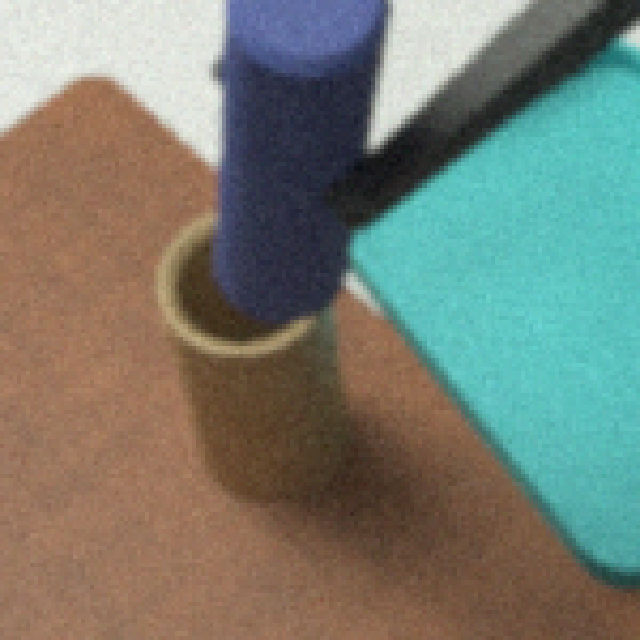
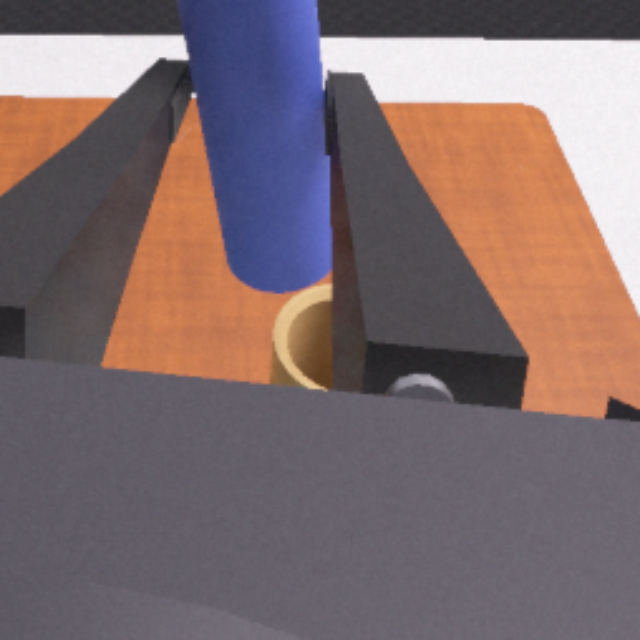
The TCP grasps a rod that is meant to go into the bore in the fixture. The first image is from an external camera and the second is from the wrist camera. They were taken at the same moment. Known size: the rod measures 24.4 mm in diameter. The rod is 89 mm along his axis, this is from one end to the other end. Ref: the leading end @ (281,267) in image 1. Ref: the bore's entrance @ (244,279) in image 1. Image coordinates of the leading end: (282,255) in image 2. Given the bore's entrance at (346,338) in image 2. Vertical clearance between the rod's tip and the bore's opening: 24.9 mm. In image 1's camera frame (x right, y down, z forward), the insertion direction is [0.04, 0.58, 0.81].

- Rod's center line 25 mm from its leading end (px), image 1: (288,203)
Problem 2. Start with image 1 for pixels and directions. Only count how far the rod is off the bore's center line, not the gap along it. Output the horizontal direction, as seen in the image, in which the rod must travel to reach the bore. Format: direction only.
left
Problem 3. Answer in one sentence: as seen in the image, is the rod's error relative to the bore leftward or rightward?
Its error is rightward.
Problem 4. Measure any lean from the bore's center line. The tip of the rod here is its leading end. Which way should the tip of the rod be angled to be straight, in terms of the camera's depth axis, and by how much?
Toward the camera, 6.6°
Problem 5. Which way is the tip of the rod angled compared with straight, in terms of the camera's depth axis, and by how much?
Away from the camera, 6.6°
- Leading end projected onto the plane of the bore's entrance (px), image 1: (292,335)
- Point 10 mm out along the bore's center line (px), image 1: (239,251)
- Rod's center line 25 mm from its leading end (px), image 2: (270,170)
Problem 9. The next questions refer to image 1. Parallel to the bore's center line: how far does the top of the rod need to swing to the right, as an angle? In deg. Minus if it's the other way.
-6.3
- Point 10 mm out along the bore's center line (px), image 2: (351,309)
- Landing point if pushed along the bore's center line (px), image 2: (276,331)
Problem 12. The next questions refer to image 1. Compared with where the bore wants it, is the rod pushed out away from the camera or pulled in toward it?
Pulled in
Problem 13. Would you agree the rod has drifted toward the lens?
Yes
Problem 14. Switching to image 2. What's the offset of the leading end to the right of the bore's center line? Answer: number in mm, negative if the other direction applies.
-16
